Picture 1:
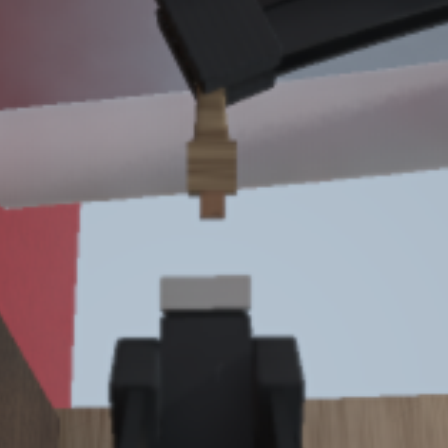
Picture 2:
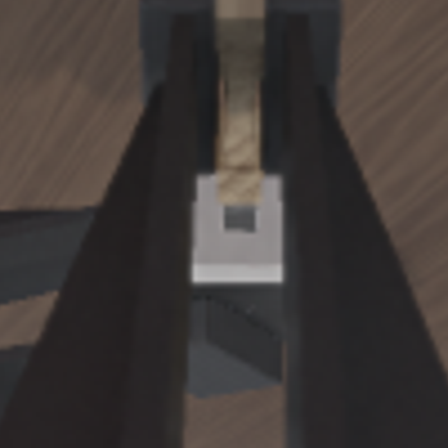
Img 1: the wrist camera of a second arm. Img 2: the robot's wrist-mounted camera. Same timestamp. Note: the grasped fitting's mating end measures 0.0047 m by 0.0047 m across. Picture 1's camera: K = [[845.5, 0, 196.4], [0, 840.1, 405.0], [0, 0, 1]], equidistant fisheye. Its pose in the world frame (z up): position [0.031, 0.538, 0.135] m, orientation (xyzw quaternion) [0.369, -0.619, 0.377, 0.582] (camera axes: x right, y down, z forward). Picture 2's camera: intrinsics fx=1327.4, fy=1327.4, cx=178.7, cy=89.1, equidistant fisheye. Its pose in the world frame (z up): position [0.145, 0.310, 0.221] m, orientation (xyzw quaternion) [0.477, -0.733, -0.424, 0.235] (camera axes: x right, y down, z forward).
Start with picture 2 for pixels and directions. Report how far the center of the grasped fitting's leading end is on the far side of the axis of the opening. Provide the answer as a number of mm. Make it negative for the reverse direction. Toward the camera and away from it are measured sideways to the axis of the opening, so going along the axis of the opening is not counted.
-2
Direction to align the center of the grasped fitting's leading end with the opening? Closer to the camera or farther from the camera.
farther
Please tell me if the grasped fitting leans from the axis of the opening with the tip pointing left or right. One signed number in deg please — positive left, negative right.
0
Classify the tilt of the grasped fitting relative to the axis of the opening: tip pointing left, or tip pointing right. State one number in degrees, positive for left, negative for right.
0
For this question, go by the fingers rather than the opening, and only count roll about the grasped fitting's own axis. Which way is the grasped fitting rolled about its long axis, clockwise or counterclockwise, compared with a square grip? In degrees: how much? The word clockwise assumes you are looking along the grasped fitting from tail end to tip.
Hard to tell from this view: probably between 22° clockwise and 11° counterclockwise. A closer look or another angle would help.
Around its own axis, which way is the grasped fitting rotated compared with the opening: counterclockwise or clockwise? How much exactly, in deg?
Can't tell exactly from this view: probably between 11° clockwise and 23° counterclockwise. A closer look or another angle would help.
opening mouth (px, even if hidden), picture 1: [205, 280]
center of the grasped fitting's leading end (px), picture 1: [212, 218]
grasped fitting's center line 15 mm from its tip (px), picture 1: [211, 143]
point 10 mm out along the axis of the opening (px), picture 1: [204, 228]
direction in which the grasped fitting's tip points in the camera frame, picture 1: [0.01, 1.00, 0.04]
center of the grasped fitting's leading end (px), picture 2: [240, 189]
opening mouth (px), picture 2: [240, 216]
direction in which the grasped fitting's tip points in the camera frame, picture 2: [0.04, 0.51, 0.86]
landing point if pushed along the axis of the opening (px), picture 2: [239, 225]
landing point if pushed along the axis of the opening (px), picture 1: [213, 280]
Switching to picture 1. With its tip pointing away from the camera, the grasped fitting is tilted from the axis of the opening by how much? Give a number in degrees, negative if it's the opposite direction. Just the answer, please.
0
